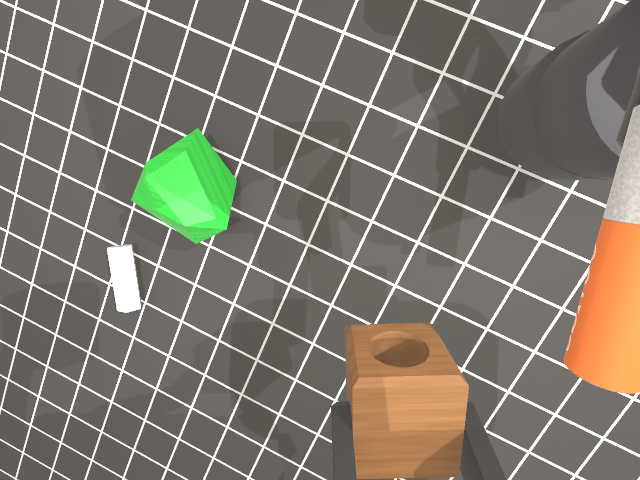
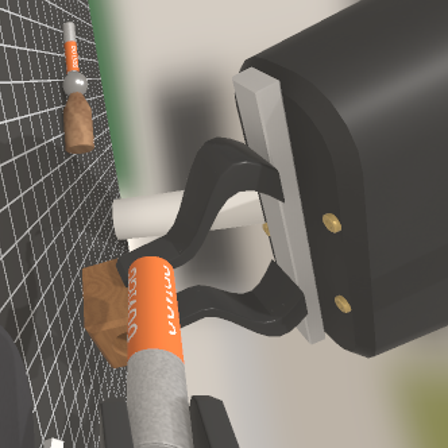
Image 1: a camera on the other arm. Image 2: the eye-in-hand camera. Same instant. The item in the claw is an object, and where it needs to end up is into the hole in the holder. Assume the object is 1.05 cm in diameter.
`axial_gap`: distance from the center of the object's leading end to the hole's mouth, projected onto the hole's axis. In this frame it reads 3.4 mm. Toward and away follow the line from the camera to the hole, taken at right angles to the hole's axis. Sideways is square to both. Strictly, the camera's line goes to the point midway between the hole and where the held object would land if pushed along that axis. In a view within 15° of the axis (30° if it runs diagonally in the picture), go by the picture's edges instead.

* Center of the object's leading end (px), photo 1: x=599, y=374
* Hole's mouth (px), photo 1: x=398, y=347
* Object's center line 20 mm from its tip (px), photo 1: x=634, y=263
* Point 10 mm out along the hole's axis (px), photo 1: x=399, y=306
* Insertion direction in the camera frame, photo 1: [0.04, 0.96, 0.29]
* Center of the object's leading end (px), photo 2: x=150, y=272
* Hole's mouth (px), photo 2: x=134, y=344
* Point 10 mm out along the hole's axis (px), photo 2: x=139, y=376
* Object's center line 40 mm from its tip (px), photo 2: x=159, y=437
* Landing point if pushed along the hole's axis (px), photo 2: x=148, y=261
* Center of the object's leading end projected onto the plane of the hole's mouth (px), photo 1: x=595, y=391
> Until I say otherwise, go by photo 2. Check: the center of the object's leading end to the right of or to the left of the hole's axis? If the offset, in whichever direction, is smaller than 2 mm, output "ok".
Right
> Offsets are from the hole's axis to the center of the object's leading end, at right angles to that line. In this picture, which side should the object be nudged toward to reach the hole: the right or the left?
It should be nudged toward the left.
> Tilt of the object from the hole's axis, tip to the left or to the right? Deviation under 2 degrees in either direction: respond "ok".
Right
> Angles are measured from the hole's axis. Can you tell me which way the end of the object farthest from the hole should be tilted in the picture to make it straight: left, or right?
Right
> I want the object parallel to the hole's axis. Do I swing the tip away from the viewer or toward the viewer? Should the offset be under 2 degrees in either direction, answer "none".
Toward
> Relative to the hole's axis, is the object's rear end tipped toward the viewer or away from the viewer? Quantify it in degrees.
Toward, 6 degrees
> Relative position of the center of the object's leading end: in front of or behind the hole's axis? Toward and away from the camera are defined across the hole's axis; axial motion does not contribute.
In front
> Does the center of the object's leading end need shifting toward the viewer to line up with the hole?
No
